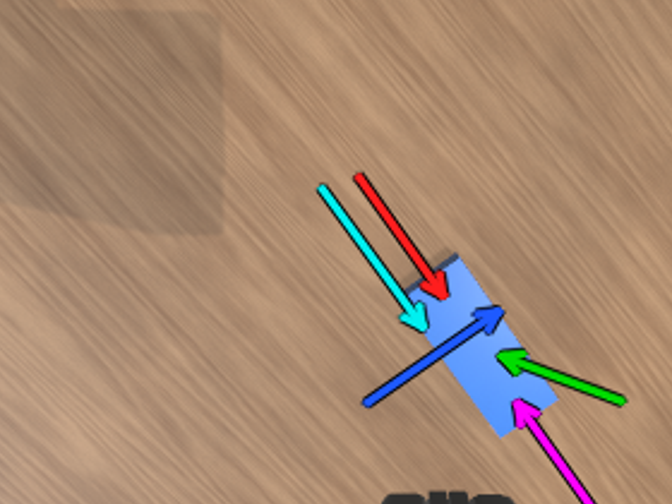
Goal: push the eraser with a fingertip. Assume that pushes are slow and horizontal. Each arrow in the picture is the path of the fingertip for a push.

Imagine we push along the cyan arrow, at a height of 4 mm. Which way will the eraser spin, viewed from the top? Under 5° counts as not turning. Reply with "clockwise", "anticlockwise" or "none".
anticlockwise
